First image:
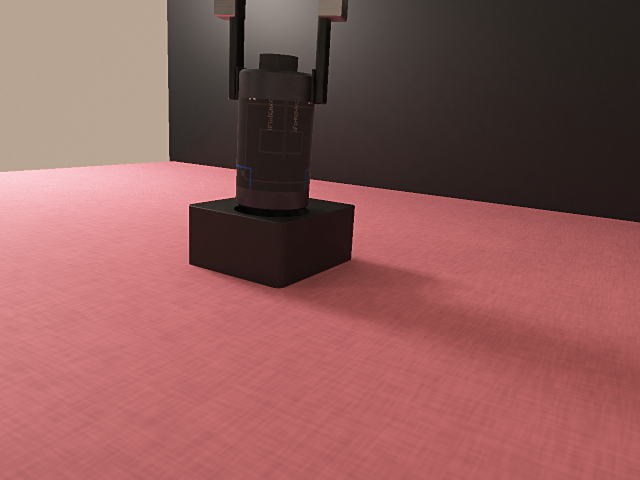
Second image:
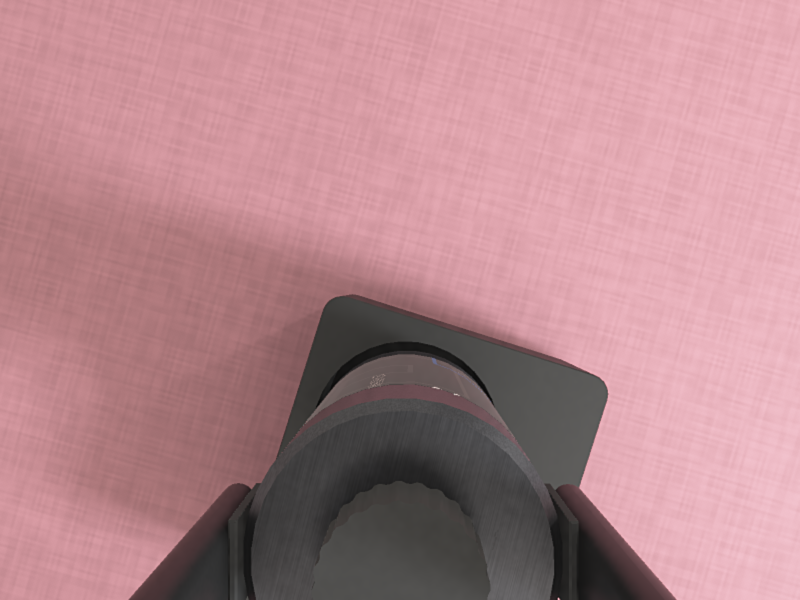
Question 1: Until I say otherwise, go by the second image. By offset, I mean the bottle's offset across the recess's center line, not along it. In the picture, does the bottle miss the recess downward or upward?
It misses downward in the picture.

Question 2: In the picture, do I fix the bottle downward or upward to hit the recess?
Fix it upward in the picture.

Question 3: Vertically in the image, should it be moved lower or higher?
Higher
